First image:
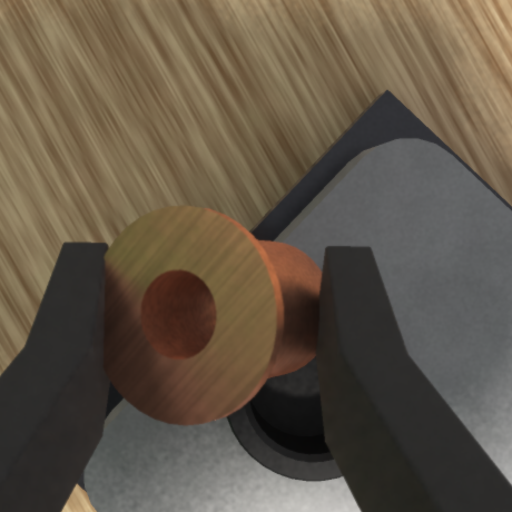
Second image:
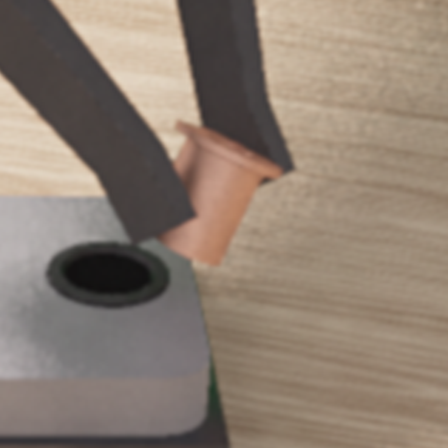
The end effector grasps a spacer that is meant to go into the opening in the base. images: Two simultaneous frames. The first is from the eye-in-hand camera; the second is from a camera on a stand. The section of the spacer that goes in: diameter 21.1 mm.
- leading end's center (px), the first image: (269, 308)
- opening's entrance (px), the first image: (313, 393)
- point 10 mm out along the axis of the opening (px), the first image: (320, 407)
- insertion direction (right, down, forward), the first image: [0.04, -0.03, 1.00]
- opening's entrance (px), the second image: (108, 270)
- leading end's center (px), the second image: (180, 247)
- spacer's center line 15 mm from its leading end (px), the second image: (207, 191)
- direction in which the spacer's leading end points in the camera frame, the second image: [-0.43, 0.90, 0.01]
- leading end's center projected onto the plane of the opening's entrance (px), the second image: (178, 283)
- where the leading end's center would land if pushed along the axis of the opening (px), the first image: (265, 300)
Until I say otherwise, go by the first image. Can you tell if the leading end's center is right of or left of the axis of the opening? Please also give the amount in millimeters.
8.1 mm left
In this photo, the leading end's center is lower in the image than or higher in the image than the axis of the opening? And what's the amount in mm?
15.8 mm higher
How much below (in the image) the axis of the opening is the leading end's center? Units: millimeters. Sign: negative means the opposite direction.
-15.8
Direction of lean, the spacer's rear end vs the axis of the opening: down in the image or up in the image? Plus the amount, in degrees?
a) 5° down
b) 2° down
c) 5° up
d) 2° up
c
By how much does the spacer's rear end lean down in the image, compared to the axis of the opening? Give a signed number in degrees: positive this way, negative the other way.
-5
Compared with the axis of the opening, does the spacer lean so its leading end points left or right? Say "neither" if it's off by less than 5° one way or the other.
right
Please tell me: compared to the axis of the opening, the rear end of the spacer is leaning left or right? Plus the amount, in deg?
29° left
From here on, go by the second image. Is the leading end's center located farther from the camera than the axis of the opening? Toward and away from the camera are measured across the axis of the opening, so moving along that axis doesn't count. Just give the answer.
no
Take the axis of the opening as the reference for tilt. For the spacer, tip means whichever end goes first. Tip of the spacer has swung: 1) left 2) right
1
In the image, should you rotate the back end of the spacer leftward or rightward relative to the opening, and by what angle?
Leftward, 22°
